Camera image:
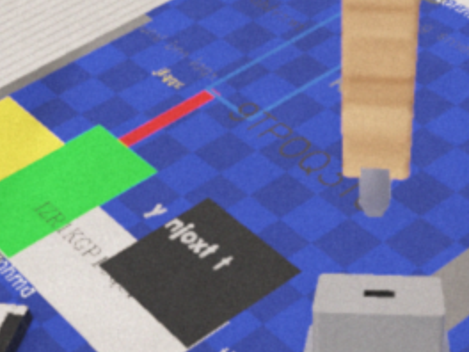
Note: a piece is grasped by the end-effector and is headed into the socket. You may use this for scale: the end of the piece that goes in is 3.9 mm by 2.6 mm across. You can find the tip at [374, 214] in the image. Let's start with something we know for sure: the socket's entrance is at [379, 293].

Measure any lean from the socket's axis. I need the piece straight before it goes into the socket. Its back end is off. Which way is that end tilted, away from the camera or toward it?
Toward the camera.
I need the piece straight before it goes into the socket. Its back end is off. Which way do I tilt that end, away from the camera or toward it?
Away from the camera.
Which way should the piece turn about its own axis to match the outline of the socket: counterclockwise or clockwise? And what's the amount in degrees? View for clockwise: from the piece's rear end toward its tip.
Can't tell exactly from this view: probably between 21 deg clockwise and 7 deg counterclockwise. A closer look or another angle would help.
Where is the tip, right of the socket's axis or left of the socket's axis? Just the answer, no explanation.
Left
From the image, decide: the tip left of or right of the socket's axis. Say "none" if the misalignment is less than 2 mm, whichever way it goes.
none
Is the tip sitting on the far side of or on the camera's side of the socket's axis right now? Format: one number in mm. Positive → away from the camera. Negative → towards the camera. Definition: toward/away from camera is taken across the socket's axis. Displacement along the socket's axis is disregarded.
-6.5
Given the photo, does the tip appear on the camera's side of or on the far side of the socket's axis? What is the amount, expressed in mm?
6.5 mm to the camera's side
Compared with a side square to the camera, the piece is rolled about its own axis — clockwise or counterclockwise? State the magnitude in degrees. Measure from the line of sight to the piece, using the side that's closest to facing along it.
Hard to tell from this view: probably between 12 deg clockwise and 17 deg counterclockwise. A closer look or another angle would help.
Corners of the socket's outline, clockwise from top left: [364, 289], [393, 290], [393, 297], [364, 296]
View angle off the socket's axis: 71 deg
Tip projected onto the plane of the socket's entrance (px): [371, 309]
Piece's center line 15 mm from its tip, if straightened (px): [378, 92]
